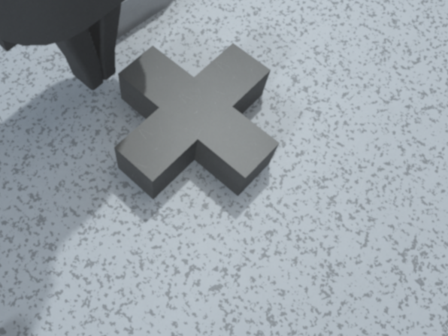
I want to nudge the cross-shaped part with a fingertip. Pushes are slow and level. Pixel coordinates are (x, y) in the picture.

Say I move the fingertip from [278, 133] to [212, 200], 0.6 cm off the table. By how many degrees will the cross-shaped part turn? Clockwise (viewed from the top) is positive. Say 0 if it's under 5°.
48
